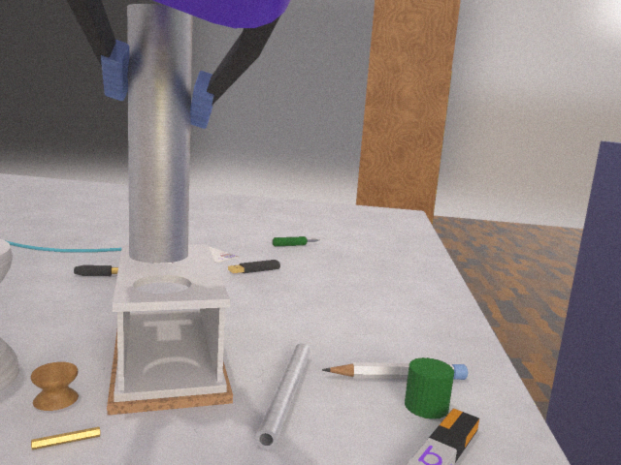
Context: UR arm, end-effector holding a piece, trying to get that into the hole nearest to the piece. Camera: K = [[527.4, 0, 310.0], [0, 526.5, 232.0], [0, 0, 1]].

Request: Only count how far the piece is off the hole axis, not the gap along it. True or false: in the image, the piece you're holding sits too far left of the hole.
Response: True
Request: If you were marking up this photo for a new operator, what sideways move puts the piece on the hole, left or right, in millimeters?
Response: Right, 2.1 mm
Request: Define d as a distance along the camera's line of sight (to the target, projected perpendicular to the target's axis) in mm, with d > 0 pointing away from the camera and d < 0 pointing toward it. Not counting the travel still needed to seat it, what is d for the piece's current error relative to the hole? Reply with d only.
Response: -3.4
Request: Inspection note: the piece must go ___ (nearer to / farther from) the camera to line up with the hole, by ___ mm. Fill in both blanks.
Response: Farther from, 3.4 mm
